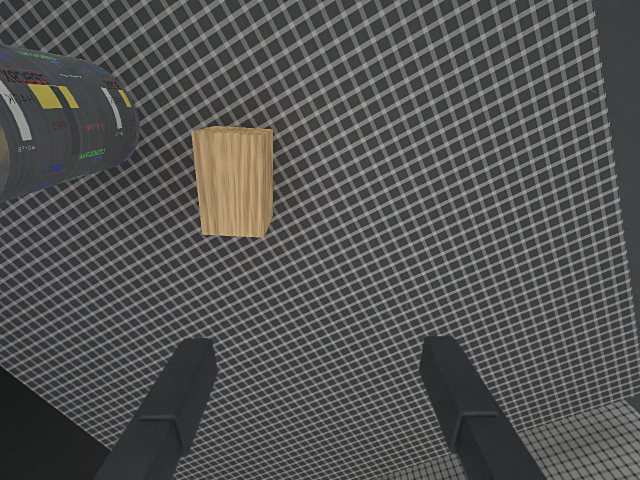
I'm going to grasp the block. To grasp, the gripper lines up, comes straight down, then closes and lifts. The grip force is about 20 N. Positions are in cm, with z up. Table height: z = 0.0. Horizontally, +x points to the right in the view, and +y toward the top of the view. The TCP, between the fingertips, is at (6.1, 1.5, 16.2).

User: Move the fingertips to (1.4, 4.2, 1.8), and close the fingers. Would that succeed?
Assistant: Yes

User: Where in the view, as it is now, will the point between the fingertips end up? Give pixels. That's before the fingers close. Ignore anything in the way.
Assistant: (252, 179)

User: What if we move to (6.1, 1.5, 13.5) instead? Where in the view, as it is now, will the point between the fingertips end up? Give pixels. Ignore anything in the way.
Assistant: (318, 307)

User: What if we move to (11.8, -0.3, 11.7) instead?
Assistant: (432, 314)
